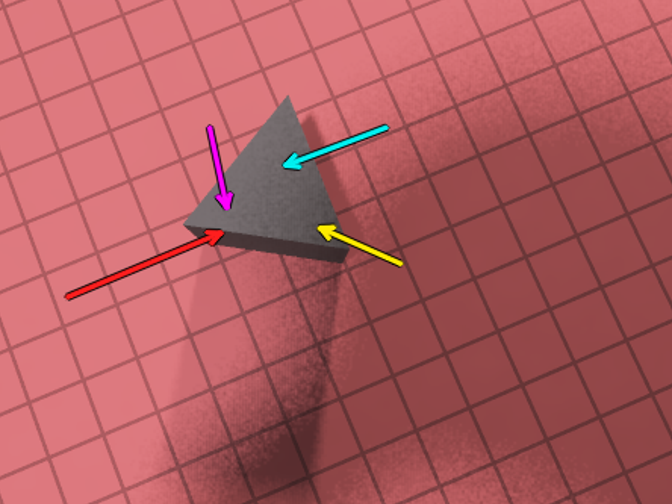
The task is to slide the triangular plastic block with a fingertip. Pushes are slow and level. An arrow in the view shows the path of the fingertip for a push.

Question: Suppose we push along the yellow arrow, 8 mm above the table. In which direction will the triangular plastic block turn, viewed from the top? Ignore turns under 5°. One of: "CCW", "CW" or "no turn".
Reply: CW
